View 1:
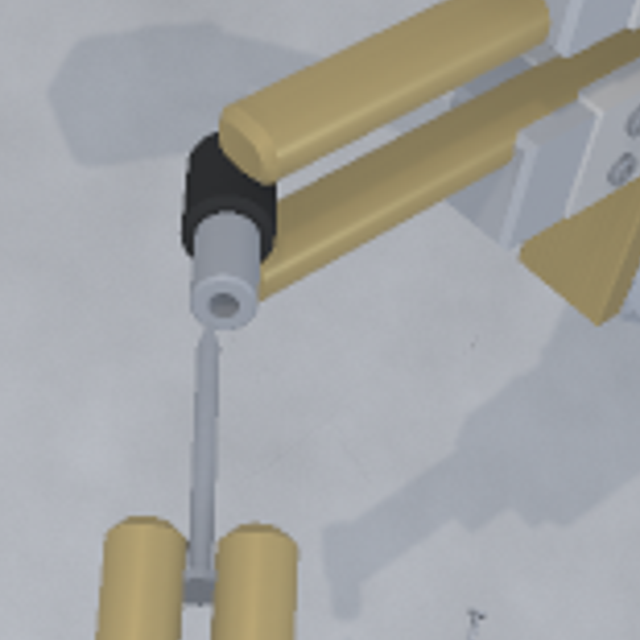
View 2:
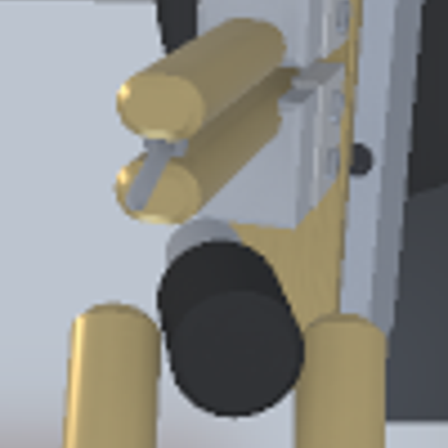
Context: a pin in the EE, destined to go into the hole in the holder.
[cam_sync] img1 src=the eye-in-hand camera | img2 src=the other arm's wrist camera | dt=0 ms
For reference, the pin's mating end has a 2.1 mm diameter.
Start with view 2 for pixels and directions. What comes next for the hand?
Swing the pin's back end 10.1° left and 4.7° to the near side, pivoting on its leading end. Move the pin 5 mm right and 3 mm to the far side. Then push it straight in.
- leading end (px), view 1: [209, 320]
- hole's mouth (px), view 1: [223, 305]
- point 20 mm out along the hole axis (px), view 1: [214, 448]
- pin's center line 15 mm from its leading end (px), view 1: [204, 457]
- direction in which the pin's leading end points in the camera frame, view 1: [0.02, -0.87, 0.49]
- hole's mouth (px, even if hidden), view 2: [204, 254]
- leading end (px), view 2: [131, 208]
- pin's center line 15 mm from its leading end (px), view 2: [151, 170]
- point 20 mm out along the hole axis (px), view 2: [183, 190]
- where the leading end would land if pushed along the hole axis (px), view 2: [138, 240]
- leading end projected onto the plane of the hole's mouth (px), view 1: [214, 257]
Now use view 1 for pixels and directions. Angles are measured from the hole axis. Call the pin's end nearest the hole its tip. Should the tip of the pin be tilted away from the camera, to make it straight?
Yes
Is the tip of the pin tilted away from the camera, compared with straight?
No
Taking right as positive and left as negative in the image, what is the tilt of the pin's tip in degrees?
-1.6°
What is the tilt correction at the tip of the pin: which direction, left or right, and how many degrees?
Right, 1.6°
